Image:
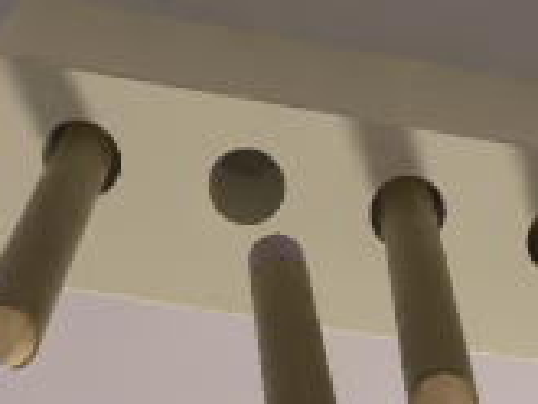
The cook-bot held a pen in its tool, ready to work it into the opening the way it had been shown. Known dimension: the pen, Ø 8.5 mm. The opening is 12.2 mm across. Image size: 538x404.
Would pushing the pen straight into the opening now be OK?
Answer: No. Swing the pen's tail end 4 degrees left, pivoting on its leading end. Shift the pen 5.3 mm left and 4.1 mm to the near side. Then guide it straight in.
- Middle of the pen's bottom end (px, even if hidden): (276, 259)
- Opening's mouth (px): (246, 187)
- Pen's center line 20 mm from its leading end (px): (285, 312)
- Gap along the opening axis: 20.0 mm
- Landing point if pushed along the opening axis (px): (278, 215)
